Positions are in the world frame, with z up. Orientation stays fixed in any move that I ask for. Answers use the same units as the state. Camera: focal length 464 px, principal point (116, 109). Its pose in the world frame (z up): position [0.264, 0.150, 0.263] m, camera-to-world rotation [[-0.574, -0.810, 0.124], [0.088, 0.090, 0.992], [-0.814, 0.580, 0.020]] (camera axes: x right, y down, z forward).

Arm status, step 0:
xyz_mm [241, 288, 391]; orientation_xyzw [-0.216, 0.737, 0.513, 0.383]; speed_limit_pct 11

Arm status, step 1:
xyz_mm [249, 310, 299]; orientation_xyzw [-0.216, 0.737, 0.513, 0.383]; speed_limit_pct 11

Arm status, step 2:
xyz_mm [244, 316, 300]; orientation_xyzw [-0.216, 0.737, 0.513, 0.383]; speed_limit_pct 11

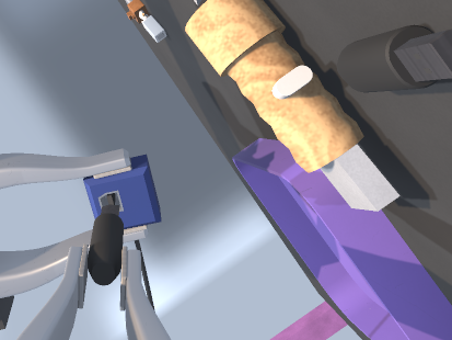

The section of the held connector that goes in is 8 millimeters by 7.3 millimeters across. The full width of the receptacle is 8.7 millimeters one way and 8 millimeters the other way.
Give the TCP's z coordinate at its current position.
300 mm

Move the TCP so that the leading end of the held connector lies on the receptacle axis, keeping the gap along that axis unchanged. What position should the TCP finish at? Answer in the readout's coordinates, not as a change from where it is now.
[243, 317, 302]

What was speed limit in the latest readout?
11%

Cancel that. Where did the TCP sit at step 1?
[249, 310, 299]
